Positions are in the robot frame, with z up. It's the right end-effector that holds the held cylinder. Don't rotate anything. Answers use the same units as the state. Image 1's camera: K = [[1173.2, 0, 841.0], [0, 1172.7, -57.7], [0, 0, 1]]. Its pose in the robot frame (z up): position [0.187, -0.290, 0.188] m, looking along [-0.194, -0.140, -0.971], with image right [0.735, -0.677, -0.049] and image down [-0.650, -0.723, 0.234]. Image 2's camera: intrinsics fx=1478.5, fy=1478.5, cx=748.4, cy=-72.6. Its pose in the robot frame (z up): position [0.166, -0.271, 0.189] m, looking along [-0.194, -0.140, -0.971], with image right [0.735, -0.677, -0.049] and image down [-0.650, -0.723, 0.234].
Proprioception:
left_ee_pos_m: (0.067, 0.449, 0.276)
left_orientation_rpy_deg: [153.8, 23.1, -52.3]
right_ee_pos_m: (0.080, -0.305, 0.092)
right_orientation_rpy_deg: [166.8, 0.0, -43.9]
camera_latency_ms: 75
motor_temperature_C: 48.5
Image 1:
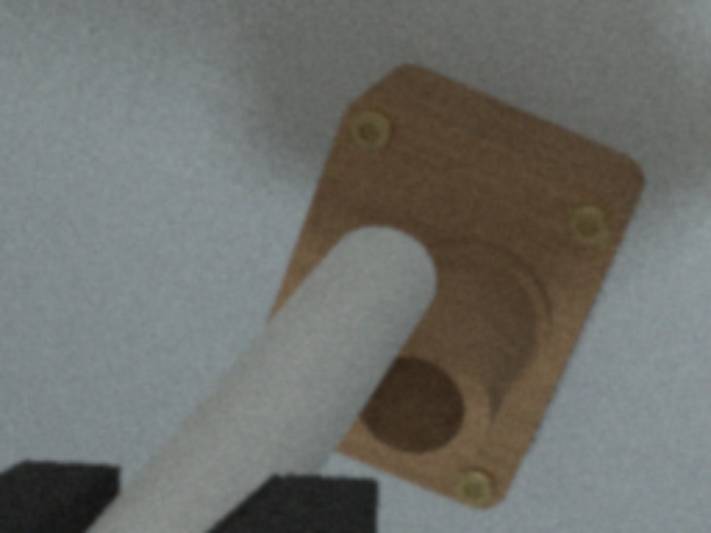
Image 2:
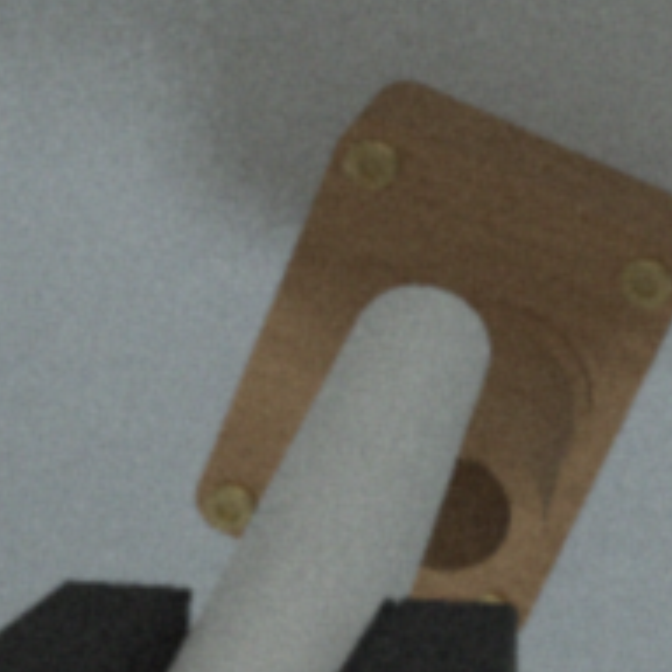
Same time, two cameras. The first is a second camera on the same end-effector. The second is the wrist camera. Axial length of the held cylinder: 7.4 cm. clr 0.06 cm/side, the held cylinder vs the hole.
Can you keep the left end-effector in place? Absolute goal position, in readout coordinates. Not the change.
(0.067, 0.449, 0.276)
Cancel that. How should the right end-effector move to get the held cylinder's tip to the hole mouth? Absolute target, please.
(0.064, -0.322, 0.087)
